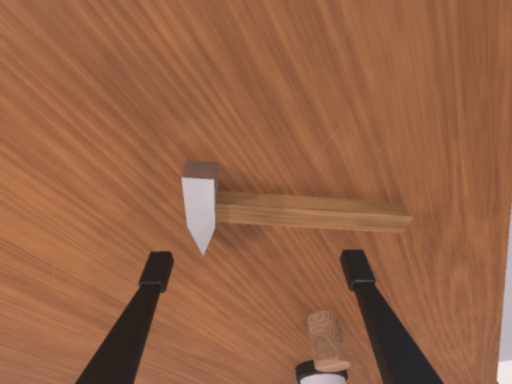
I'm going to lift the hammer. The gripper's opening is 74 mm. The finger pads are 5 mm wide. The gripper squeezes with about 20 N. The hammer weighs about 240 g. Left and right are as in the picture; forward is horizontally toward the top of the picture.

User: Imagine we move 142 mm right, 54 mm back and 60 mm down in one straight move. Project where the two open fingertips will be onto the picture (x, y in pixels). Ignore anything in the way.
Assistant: (392, 234) and (489, 233)

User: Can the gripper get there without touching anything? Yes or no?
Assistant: Yes

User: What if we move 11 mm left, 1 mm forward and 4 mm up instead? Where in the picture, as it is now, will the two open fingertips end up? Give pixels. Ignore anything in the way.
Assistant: (145, 263) and (318, 261)

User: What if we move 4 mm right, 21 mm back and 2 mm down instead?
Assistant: (190, 278) and (337, 277)

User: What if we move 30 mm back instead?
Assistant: (185, 291) and (328, 290)

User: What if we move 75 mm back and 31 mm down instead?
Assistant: (205, 284) and (307, 283)
